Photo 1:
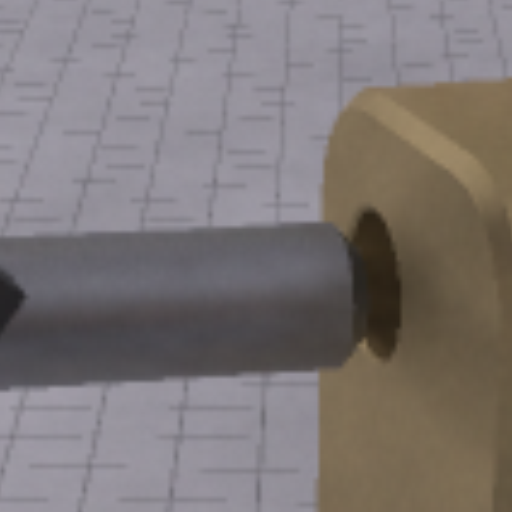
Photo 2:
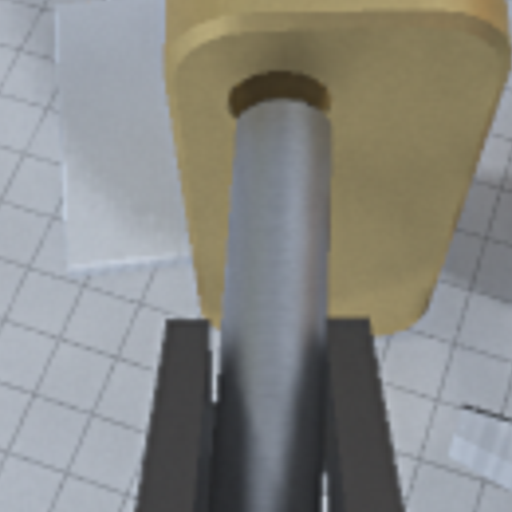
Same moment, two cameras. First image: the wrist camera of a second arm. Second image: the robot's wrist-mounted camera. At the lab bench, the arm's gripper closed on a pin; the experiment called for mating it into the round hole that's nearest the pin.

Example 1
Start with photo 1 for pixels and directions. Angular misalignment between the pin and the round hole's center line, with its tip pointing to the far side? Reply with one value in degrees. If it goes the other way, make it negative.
-3

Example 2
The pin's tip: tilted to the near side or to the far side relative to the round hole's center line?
near side

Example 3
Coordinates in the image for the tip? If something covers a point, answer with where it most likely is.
(353, 294)

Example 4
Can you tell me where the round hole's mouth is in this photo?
(372, 285)

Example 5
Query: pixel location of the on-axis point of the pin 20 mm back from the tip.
(69, 309)

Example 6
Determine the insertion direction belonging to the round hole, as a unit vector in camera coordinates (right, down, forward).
[0.93, -0.11, 0.36]

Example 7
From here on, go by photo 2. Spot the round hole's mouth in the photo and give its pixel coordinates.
(279, 103)

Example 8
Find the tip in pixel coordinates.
(284, 118)

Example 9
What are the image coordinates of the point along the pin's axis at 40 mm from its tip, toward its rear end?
(266, 487)

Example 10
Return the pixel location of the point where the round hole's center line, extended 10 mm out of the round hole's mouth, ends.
(280, 185)

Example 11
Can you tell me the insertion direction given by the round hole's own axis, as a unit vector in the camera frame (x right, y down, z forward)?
[0.00, -0.92, 0.39]

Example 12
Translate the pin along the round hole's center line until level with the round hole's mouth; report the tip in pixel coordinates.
(284, 105)

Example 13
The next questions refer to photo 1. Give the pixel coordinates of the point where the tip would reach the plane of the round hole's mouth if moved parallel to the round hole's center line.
(375, 292)
